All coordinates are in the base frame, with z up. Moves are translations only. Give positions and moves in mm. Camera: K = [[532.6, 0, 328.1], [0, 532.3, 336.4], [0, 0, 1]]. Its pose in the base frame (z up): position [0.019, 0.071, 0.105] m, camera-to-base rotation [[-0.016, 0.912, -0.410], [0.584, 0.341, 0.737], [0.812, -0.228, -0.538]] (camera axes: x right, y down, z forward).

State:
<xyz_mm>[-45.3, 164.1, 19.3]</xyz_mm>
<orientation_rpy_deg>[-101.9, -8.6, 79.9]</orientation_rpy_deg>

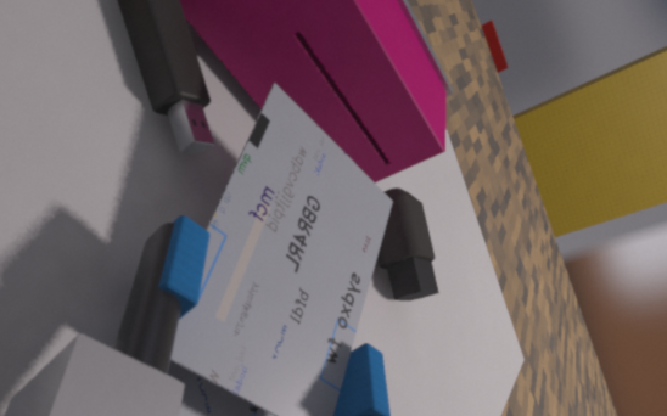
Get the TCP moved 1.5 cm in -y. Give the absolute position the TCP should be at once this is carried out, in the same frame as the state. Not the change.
[-45.3, 149.1, 19.3]
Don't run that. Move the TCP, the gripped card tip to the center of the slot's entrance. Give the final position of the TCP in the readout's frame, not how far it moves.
[-67.1, 168.4, 19.5]
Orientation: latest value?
[-101.9, -8.6, 79.9]
